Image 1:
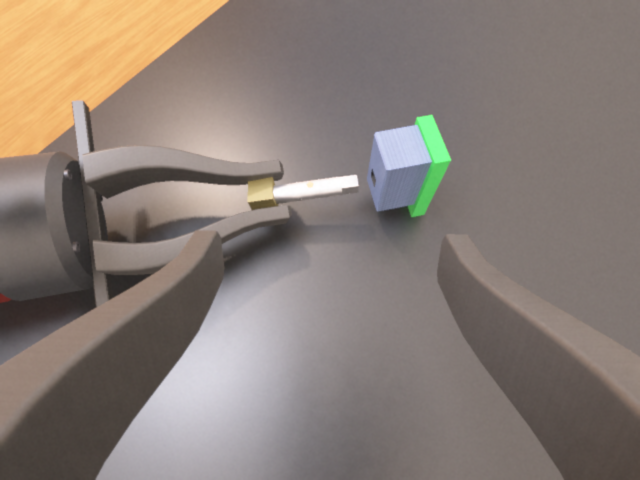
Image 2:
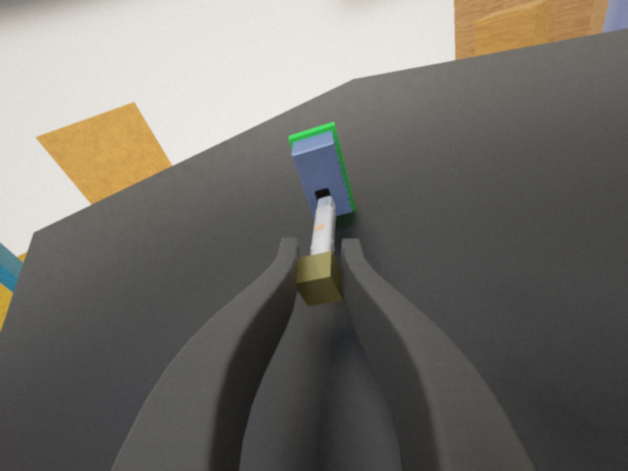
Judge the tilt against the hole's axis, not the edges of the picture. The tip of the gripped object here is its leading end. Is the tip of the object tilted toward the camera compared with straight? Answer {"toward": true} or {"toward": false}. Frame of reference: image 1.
{"toward": true}
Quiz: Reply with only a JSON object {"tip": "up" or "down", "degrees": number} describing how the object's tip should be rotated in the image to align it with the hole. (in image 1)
{"tip": "up", "degrees": 3}
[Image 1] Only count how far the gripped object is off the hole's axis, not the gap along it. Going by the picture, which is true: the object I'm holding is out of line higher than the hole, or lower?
lower
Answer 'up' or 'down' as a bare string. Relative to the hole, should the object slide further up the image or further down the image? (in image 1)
up
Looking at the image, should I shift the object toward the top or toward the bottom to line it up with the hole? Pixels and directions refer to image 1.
Shift it toward the top of the image.
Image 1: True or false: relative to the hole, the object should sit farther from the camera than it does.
True
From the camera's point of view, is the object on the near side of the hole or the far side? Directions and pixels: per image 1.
The near side.
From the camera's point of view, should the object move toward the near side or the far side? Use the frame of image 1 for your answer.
Toward the far side.
